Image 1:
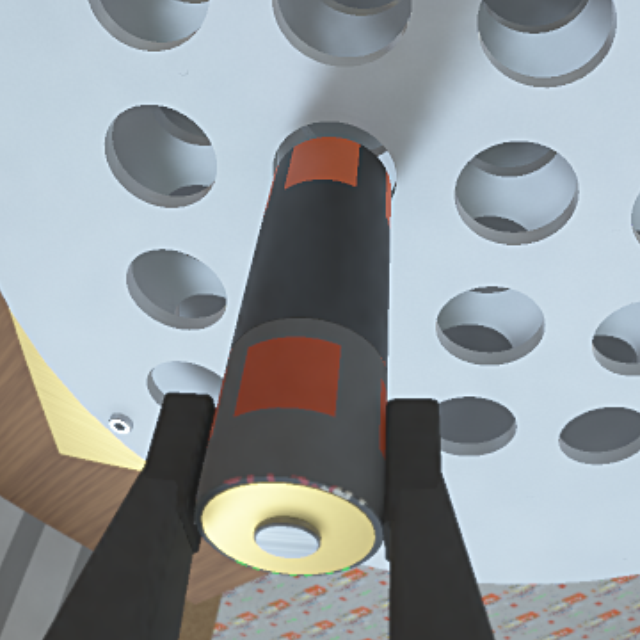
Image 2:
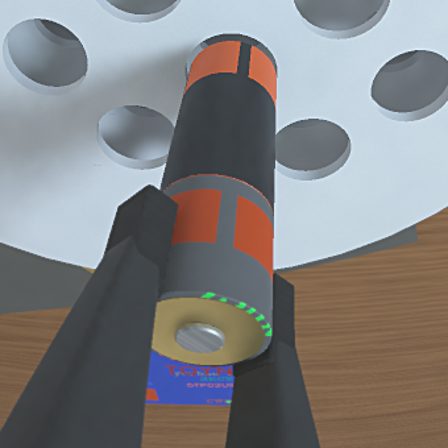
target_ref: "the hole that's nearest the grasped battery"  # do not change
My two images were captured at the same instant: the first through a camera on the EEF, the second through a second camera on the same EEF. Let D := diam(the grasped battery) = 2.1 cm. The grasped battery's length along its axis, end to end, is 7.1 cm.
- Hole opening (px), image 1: [334, 176]
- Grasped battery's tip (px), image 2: [232, 78]
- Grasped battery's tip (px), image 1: [331, 187]
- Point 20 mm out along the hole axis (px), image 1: [316, 244]
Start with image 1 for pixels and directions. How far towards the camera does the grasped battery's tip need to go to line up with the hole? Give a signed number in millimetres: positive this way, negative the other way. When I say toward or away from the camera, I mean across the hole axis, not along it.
0.5
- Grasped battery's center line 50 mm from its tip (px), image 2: [211, 236]
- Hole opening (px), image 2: [231, 73]
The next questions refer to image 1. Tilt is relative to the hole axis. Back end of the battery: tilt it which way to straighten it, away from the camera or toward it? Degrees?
Away from the camera, 2°
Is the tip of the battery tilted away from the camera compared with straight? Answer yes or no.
yes
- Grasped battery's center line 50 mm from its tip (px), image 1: [303, 400]
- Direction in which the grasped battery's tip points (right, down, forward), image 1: [0.01, -0.52, 0.85]
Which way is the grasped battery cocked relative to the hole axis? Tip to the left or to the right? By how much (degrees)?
Left, 4 degrees
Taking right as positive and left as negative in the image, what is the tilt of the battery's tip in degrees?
-4°
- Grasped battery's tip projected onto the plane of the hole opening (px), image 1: [334, 179]
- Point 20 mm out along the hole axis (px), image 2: [230, 125]
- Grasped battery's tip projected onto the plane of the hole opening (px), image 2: [232, 72]
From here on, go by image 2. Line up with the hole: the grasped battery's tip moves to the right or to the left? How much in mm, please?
Left, 0.4 mm
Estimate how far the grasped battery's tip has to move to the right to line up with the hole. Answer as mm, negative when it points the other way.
-0.4
